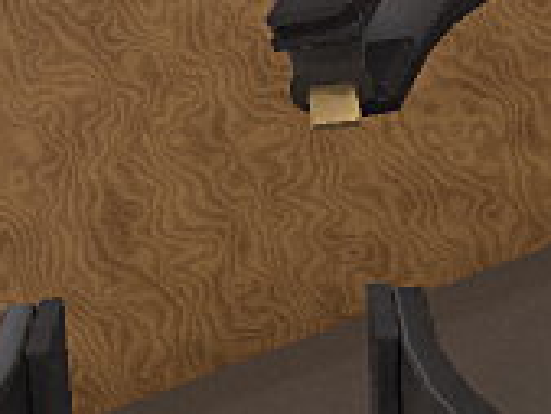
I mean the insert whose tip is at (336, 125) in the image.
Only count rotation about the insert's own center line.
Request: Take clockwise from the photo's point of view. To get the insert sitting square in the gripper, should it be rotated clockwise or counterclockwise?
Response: Counterclockwise
